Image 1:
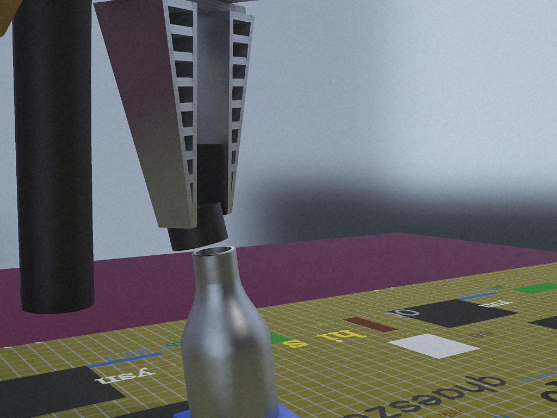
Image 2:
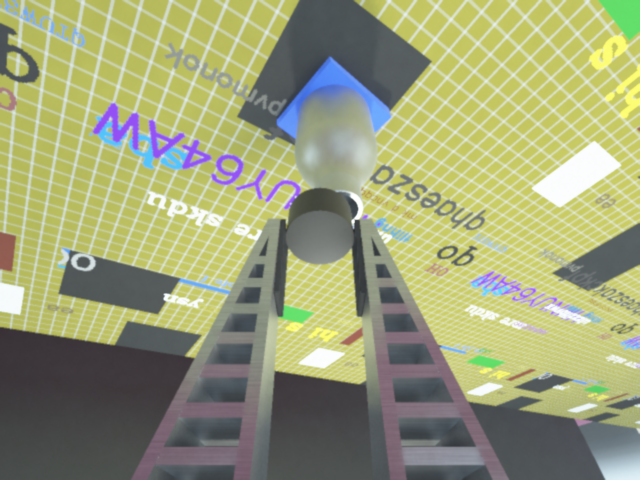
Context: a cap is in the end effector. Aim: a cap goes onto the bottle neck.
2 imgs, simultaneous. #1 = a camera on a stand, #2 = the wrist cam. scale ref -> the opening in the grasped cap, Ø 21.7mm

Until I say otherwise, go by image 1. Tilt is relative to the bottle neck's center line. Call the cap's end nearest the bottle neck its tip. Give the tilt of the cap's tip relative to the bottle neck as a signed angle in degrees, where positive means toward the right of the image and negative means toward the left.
+5.5°
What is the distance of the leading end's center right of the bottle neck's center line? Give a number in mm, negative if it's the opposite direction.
-6
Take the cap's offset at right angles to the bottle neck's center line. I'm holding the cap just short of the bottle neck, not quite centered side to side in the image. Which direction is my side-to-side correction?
Rightward.
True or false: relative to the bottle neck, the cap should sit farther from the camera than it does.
True
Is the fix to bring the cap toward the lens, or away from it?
Away from the lens, 6 mm.
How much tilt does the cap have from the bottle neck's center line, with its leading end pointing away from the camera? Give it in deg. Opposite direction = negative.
-3.2
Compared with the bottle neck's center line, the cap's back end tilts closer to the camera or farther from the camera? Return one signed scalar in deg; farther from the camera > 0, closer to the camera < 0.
3.2
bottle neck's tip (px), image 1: [213, 250]
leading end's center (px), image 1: [200, 244]
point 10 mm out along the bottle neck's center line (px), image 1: [211, 228]
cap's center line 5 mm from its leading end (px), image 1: [197, 233]
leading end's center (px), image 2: [319, 214]
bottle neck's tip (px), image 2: [339, 210]
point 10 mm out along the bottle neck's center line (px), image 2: [340, 226]
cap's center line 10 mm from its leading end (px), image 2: [319, 229]
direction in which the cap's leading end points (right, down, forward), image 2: [0.00, -0.61, 0.79]
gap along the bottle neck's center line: 5 mm
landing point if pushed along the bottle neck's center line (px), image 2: [319, 206]
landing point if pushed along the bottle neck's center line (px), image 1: [201, 254]
